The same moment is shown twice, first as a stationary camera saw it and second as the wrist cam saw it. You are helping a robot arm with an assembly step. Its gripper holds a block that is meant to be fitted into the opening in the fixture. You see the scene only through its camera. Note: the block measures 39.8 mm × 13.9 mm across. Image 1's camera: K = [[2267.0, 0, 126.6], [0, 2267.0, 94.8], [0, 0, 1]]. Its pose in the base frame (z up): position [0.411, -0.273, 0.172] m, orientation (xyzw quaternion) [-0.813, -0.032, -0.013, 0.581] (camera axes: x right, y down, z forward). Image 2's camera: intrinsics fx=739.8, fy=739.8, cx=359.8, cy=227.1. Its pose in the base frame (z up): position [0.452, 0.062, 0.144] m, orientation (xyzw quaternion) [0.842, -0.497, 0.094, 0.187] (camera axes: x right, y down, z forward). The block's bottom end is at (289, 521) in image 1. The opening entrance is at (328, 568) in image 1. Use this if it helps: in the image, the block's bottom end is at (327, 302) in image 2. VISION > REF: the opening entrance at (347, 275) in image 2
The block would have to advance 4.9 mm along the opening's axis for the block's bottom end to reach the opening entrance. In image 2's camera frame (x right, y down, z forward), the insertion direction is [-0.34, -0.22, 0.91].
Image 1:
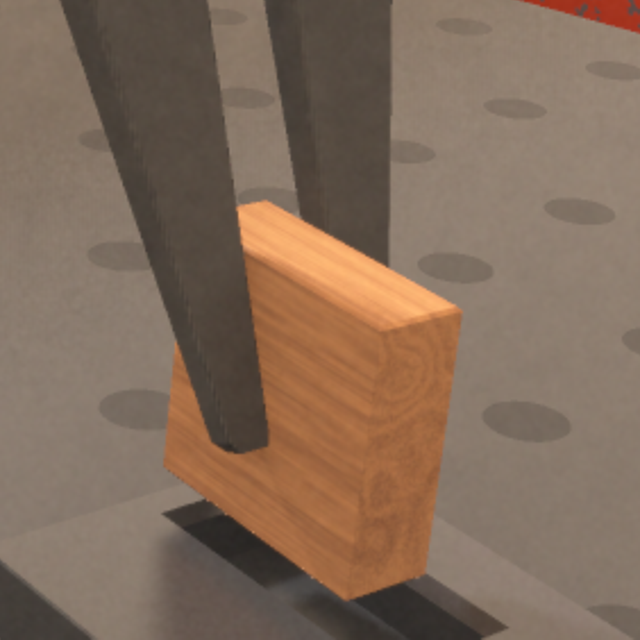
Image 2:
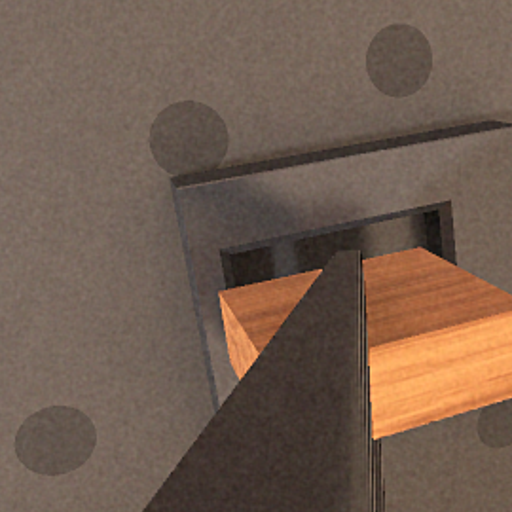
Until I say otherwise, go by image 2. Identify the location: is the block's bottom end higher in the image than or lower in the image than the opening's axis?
lower
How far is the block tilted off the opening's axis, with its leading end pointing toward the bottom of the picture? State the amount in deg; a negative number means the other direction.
1
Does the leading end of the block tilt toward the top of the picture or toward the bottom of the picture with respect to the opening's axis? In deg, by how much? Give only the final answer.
down, 1°
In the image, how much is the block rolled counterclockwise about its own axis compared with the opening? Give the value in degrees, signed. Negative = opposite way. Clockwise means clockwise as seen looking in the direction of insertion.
-1
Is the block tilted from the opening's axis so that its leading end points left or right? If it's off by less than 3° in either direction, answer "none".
none
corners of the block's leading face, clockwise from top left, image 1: (168, 470), (238, 451), (418, 576), (345, 601)
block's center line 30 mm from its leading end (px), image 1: (312, 323)
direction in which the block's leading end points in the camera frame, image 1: [-0.08, 0.94, 0.33]
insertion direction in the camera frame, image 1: [-0.06, 0.94, 0.32]
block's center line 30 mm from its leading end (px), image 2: (390, 360)
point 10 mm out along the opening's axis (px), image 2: (365, 291)
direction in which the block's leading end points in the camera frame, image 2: [-0.36, -0.20, 0.91]
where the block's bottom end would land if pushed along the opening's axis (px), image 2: (320, 294)
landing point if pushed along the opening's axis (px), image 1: (286, 553)
